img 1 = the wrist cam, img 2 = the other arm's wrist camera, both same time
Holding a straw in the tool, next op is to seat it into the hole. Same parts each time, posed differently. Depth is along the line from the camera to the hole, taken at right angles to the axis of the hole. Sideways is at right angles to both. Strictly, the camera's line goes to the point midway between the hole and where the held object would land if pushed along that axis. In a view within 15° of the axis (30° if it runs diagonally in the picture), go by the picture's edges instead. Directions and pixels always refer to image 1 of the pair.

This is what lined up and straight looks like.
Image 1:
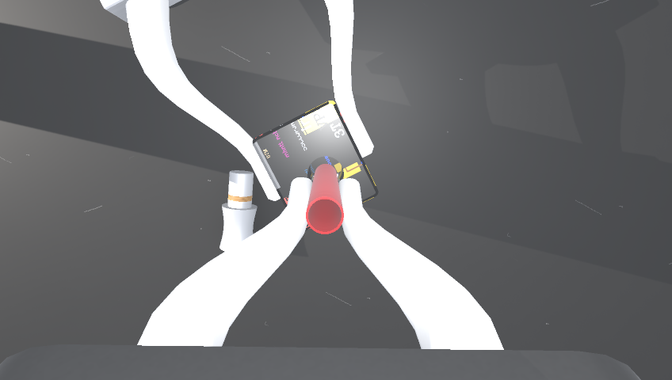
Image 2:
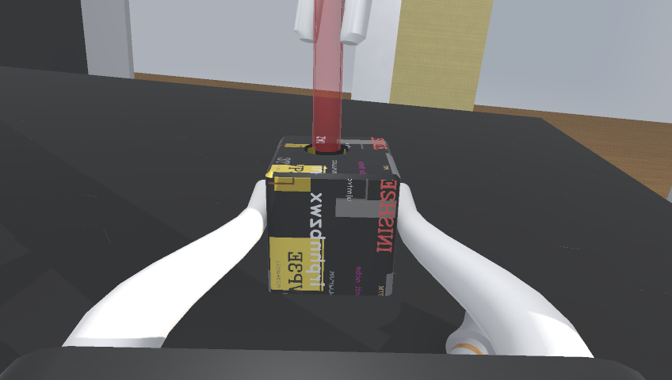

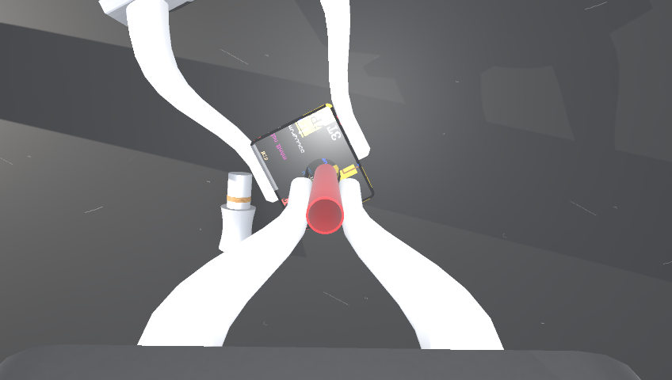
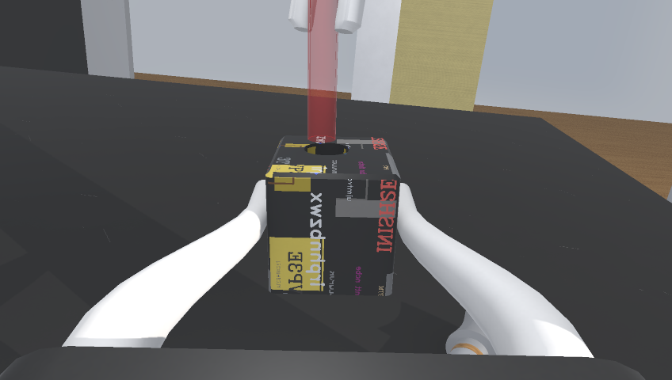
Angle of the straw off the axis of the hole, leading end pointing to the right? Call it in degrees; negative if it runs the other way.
0
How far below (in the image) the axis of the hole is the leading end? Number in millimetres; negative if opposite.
-1
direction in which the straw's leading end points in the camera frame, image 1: [-0.02, -0.15, 0.99]

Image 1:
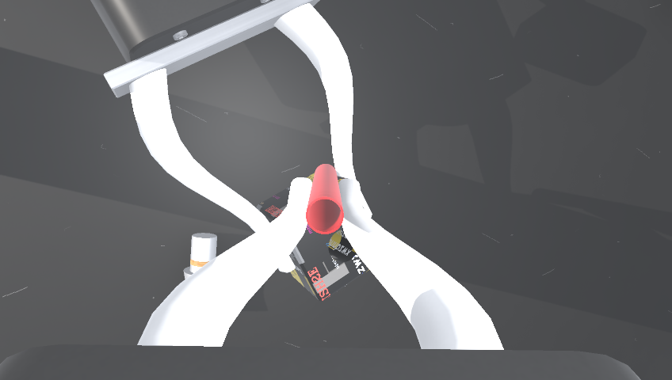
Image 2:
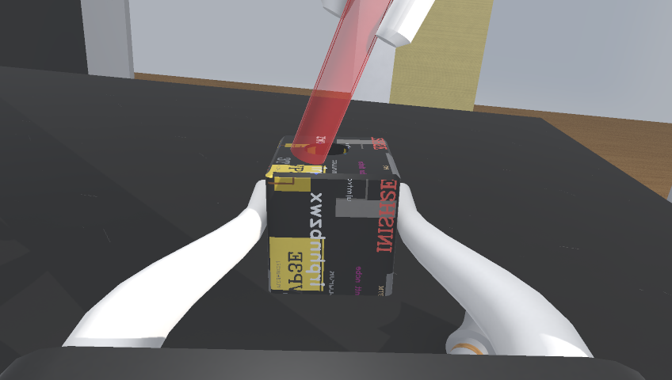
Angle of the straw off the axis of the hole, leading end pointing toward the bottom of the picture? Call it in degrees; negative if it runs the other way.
-10
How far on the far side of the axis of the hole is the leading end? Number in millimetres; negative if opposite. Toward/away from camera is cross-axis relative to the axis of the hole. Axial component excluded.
-23
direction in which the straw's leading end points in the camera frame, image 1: [-0.02, -0.15, 0.99]

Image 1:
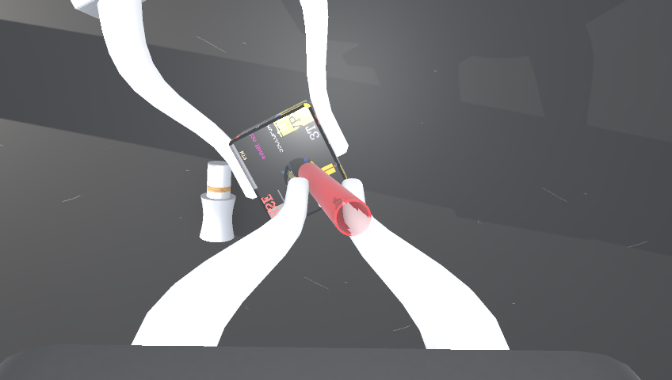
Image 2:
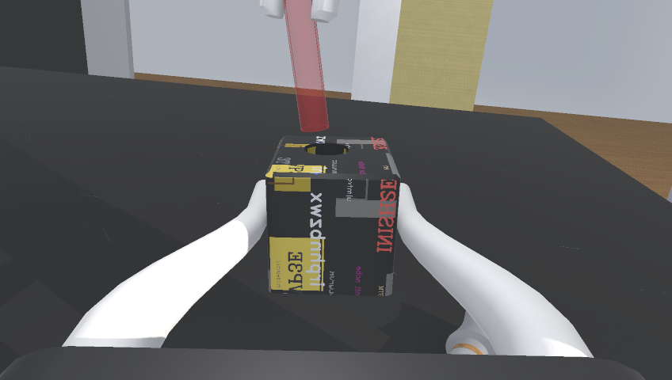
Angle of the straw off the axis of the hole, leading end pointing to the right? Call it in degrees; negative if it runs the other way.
-7
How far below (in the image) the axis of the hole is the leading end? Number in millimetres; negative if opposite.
-2
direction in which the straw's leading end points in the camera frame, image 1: [-0.18, -0.16, 0.97]

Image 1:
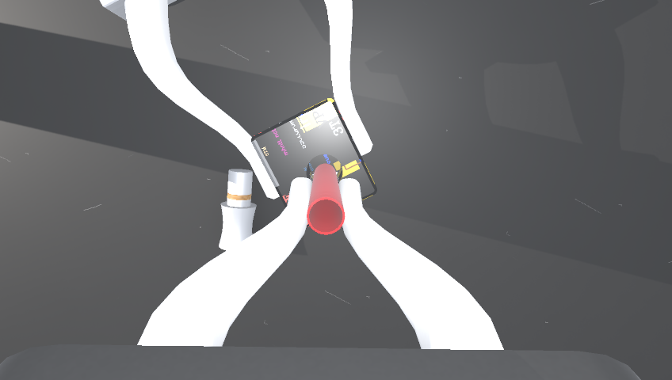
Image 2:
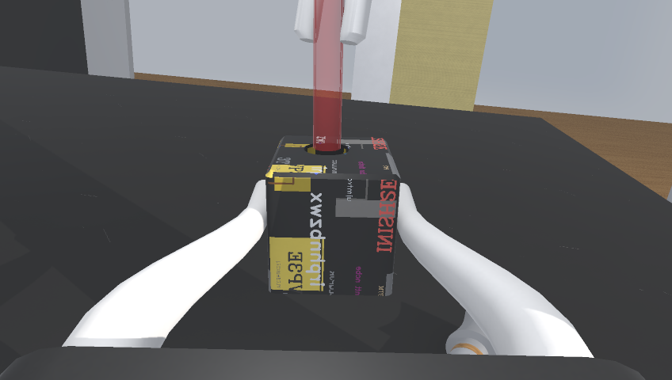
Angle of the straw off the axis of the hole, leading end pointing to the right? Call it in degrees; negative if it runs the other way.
0
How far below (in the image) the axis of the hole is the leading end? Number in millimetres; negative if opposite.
+1
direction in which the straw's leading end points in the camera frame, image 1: [-0.02, -0.15, 0.99]

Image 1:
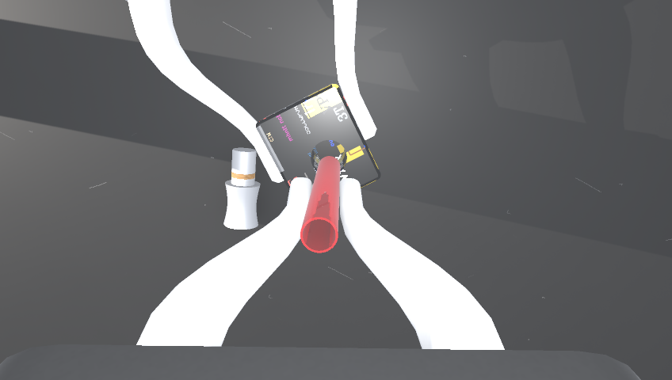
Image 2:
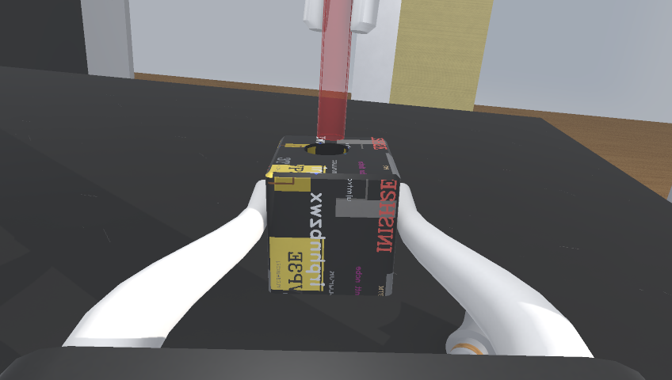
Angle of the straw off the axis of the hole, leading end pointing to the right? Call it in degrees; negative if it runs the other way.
+2
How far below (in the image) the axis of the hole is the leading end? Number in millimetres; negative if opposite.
+3
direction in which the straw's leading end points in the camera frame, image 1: [0.02, -0.24, 0.97]
